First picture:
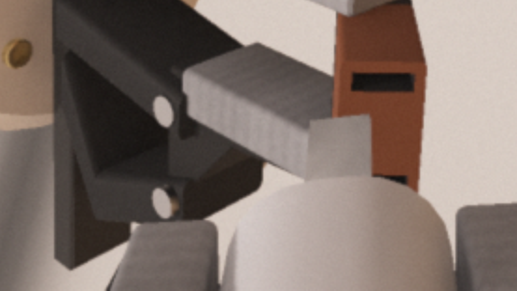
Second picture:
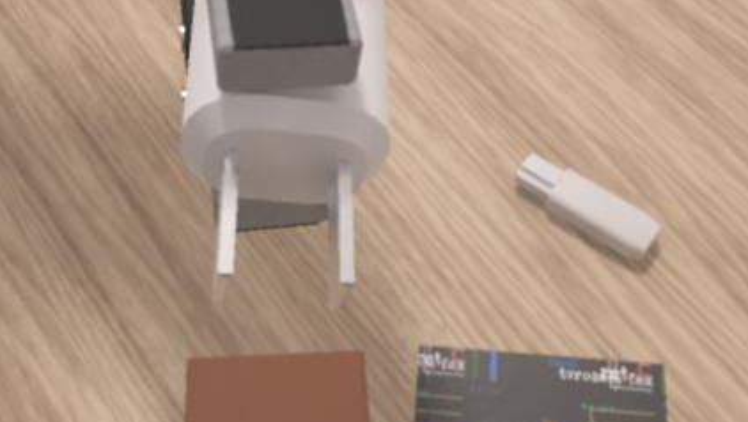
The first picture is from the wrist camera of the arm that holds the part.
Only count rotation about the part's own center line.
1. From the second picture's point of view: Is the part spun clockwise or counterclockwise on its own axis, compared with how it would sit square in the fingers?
Clockwise
